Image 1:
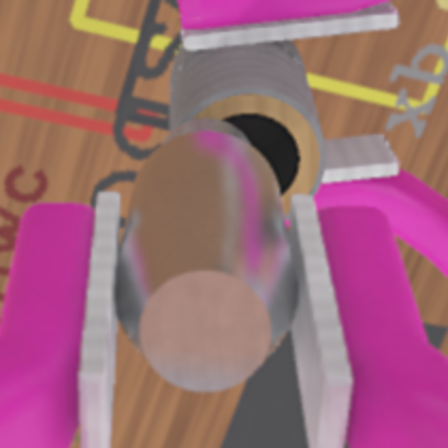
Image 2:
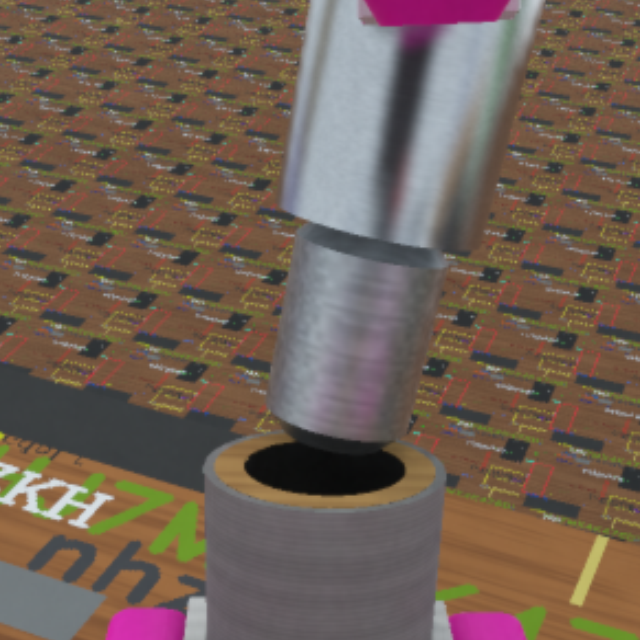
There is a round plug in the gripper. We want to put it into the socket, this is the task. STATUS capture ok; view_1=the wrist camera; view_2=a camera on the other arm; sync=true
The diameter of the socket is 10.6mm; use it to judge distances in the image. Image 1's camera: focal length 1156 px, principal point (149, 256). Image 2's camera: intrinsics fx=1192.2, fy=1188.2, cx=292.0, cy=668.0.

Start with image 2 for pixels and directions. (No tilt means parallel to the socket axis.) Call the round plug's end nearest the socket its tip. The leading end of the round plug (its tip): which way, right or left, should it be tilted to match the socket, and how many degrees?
Right, 10°

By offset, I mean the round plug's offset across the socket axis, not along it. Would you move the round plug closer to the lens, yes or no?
Yes

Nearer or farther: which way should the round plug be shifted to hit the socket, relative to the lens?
Nearer

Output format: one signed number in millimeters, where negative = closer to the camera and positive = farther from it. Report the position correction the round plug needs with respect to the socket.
-4.2
